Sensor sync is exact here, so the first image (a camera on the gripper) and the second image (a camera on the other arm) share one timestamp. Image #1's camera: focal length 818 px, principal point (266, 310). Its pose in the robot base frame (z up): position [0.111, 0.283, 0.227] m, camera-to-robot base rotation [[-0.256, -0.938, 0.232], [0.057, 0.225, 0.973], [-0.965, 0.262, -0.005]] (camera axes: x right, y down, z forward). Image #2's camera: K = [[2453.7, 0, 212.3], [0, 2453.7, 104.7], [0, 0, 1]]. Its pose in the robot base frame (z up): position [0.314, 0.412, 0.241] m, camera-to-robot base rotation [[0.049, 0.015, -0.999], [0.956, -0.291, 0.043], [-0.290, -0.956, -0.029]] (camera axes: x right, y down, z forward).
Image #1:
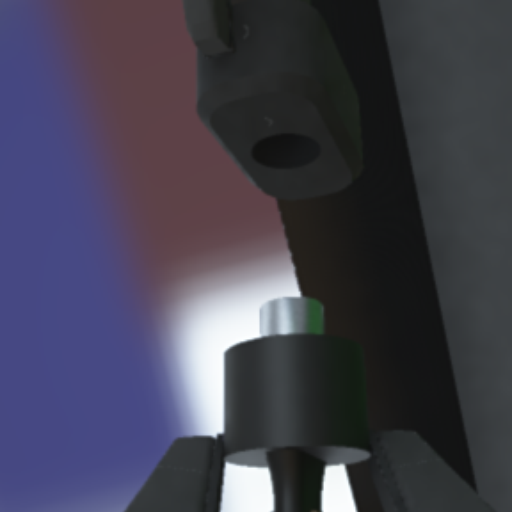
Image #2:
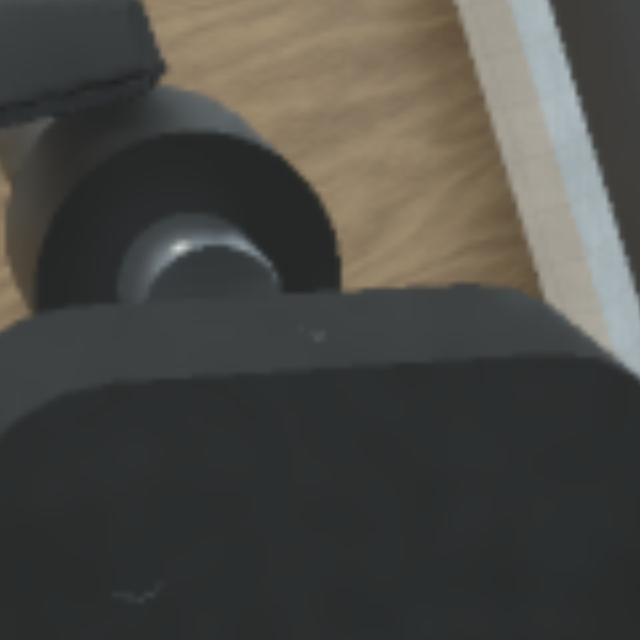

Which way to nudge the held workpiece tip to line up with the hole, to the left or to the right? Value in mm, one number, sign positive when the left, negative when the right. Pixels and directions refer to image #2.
3.0
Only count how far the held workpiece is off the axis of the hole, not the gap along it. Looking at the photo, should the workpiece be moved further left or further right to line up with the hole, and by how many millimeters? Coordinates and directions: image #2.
Further left, 3.0 mm
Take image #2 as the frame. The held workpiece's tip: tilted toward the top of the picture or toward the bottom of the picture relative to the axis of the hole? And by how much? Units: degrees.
0°
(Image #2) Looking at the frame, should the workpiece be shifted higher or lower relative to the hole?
Lower
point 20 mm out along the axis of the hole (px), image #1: (290, 258)
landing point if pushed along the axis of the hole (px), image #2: (310, 445)
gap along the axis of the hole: 27.4 mm
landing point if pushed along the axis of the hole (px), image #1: (285, 160)
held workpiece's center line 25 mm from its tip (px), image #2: (147, 226)
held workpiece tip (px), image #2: (213, 315)
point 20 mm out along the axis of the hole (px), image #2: (193, 363)
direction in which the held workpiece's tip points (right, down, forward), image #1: [-0.02, -0.95, 0.32]
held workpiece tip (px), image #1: (291, 306)
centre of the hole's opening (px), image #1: (286, 151)
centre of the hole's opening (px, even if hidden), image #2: (261, 465)
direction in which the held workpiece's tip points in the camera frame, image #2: [0.21, 0.20, -0.96]
